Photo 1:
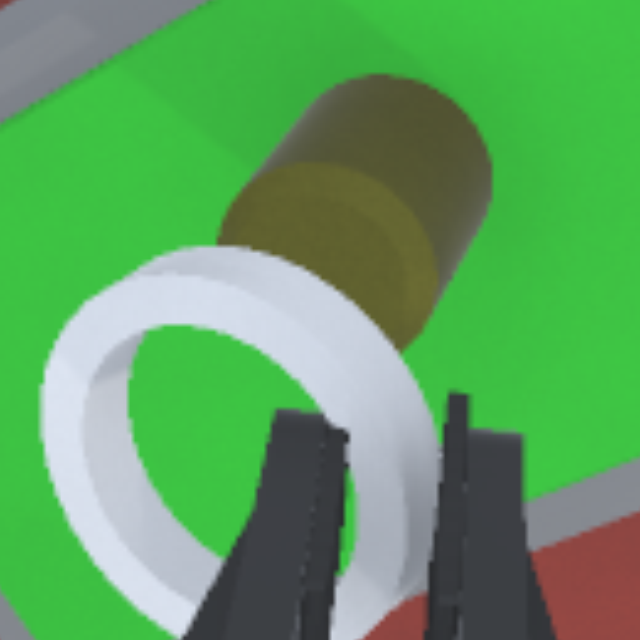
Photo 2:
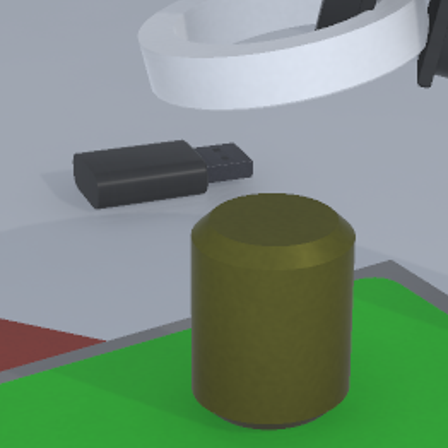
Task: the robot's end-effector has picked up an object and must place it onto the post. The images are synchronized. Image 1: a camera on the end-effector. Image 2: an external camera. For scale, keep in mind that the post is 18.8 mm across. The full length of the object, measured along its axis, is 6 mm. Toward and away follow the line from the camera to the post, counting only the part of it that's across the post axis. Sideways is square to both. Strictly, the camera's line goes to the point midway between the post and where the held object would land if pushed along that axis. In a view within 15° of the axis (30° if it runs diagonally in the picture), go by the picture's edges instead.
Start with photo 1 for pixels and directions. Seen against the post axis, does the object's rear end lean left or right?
Left
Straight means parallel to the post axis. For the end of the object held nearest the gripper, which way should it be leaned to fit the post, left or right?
right
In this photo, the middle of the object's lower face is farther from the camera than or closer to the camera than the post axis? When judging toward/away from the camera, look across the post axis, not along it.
Farther
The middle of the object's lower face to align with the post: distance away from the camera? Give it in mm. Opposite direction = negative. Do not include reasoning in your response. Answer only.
-1.8
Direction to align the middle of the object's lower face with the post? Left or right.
Left
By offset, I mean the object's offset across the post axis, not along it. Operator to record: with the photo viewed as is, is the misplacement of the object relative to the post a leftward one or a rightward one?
Rightward
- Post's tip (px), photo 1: (317, 279)
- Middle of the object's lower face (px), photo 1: (258, 441)
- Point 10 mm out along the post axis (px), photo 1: (280, 334)
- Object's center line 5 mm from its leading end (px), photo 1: (221, 470)
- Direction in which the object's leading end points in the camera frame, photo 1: [0.56, -0.38, 0.74]
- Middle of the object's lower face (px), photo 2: (293, 57)
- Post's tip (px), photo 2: (274, 218)
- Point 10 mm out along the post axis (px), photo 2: (275, 139)
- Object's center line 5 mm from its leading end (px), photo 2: (283, 15)
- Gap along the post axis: 21.1 mm
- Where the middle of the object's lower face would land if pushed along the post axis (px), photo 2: (289, 230)
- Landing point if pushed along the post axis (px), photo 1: (338, 315)
